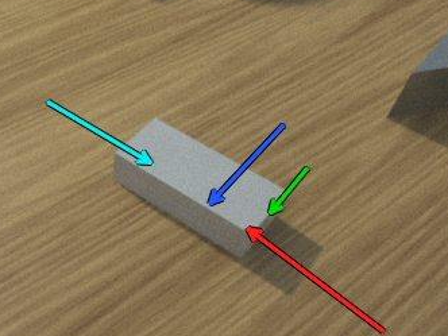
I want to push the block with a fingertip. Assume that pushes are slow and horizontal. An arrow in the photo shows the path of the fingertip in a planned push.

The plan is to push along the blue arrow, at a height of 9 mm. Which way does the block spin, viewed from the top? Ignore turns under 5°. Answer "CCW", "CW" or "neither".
CW
